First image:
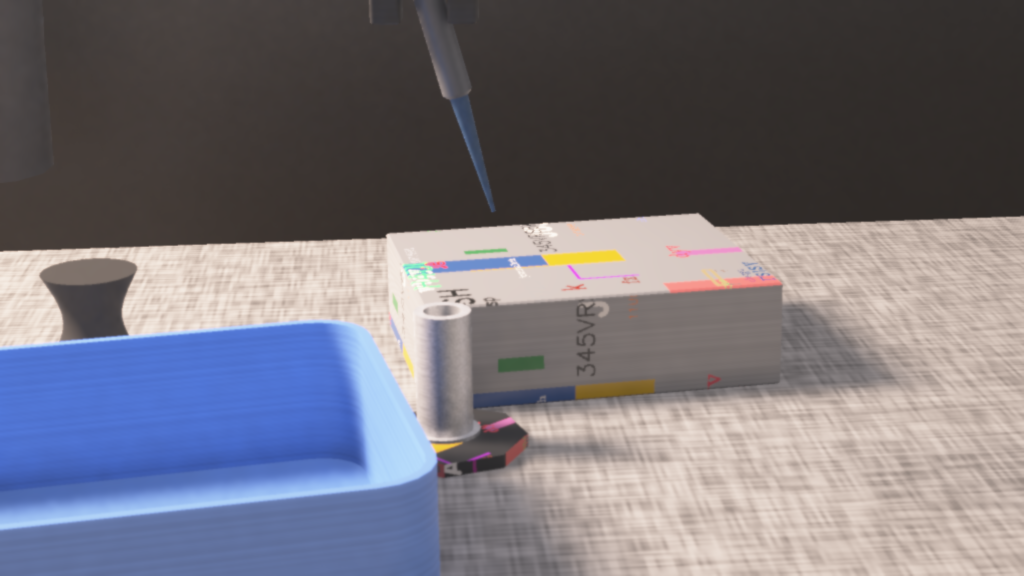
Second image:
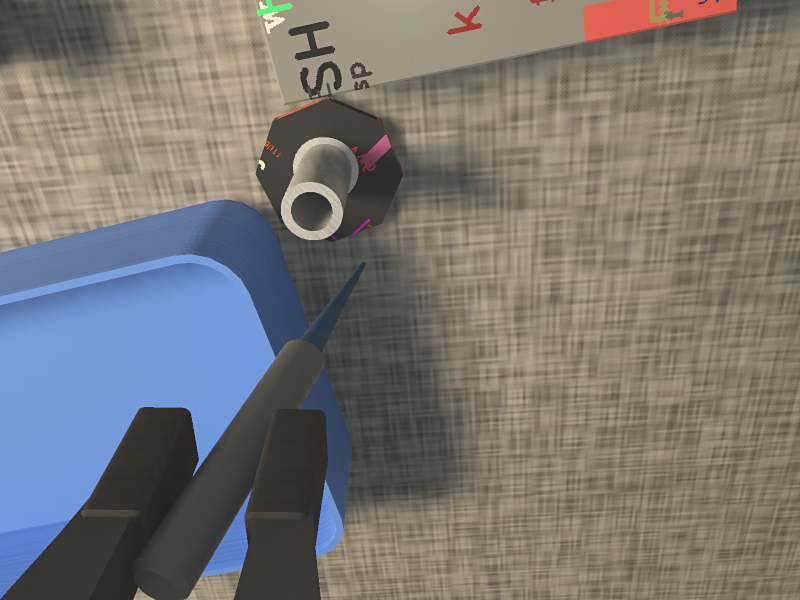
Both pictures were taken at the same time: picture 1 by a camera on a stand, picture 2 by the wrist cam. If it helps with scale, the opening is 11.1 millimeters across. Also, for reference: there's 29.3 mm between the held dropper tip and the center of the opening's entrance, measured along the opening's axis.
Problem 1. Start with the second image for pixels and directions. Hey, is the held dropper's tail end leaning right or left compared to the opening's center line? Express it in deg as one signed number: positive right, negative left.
-14
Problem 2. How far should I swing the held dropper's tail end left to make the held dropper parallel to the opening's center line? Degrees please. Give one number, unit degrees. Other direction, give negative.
-14
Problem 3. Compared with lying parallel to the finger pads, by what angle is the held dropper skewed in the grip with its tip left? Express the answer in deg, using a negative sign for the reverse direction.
-15
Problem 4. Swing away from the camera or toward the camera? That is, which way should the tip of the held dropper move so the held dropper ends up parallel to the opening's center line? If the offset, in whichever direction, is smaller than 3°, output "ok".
Away
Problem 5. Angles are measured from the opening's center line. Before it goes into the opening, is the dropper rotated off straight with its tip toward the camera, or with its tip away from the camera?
It's rotated with its tip toward the camera.
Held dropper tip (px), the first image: (493, 211)
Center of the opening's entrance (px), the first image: (442, 310)
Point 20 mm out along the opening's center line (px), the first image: (440, 243)
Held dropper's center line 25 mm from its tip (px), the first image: (468, 128)
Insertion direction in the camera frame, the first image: [0.01, 0.96, 0.28]
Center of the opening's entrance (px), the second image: (311, 211)
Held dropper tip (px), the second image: (363, 263)
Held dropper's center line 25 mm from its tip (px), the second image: (324, 325)
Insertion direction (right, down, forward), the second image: [0.01, -0.48, 0.88]
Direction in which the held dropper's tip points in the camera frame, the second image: [0.26, -0.52, 0.81]
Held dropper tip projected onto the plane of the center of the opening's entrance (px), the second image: (369, 215)
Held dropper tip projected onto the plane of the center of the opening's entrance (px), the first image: (495, 311)
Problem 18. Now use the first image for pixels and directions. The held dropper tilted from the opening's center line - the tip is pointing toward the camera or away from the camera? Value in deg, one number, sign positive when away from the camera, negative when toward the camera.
4
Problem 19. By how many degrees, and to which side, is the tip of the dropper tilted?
15° to the right
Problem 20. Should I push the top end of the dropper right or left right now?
Right
